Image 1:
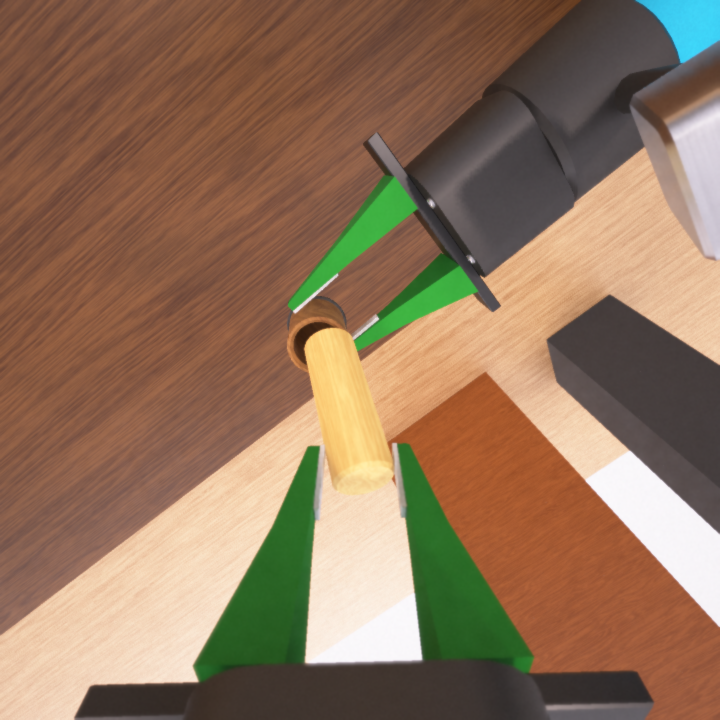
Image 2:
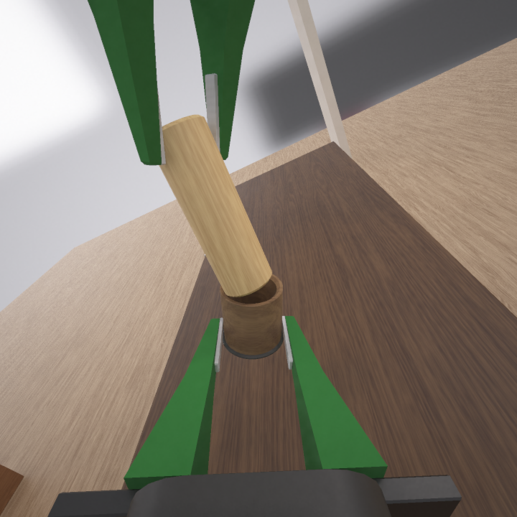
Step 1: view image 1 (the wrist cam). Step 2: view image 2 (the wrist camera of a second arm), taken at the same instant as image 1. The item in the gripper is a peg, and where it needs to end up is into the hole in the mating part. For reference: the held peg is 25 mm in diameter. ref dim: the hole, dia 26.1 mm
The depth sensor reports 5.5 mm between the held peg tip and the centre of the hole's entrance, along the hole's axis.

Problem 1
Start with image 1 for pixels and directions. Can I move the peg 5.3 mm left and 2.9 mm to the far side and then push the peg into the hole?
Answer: No. Swing the peg's tail end 6° left and 22° to the near side, pivoting on its tip. Then make that move, and push it straight in.
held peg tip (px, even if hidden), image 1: (328, 344)
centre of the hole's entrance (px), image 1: (318, 346)
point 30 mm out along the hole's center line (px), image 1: (320, 372)
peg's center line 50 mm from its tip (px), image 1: (350, 426)
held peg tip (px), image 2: (249, 283)
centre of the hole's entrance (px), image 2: (251, 285)
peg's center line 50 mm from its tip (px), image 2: (203, 186)
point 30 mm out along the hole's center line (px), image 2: (249, 232)
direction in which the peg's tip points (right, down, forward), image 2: [0.39, 0.86, 0.33]
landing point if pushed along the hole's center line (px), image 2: (249, 292)
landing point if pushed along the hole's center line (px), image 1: (328, 340)
